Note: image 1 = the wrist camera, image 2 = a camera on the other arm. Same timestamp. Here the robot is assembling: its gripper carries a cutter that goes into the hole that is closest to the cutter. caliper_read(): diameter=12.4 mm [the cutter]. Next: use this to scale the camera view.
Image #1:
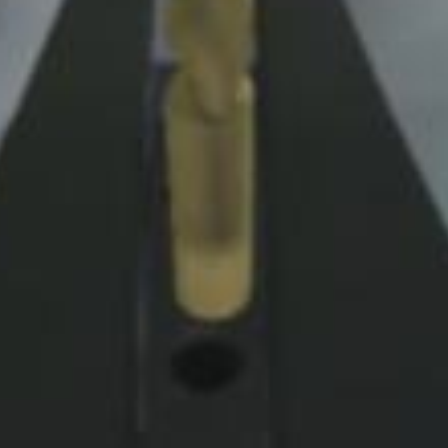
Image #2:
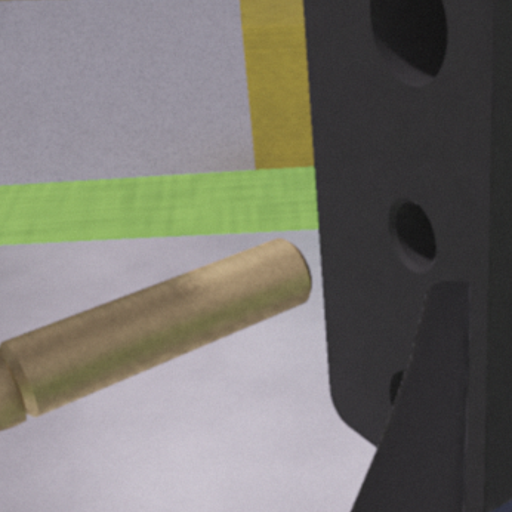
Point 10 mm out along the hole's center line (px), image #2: [368, 249]
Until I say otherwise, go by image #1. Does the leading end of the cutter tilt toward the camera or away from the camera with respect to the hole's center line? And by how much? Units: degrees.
Toward, 4°
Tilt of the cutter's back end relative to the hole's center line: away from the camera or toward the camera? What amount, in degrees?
Away, 4°
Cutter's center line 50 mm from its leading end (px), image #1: [208, 88]
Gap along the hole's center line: 24.6 mm
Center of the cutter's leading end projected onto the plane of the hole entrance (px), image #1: [213, 359]
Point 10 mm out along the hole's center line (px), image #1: [205, 333]
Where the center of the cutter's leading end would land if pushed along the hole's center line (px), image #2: [407, 233]
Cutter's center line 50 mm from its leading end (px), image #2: [12, 382]
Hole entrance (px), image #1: [205, 359]
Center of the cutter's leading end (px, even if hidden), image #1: [212, 292]
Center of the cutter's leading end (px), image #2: [296, 268]
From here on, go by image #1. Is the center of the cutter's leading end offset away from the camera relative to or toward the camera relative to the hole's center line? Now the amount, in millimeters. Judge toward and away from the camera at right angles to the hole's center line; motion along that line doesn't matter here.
0.0 mm
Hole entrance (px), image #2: [411, 235]
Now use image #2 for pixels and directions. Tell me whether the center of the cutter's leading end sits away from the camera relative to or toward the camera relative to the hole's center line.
Away
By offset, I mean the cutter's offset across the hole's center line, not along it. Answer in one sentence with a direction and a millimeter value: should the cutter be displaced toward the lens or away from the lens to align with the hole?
It should be displaced 1.2 mm toward the lens.
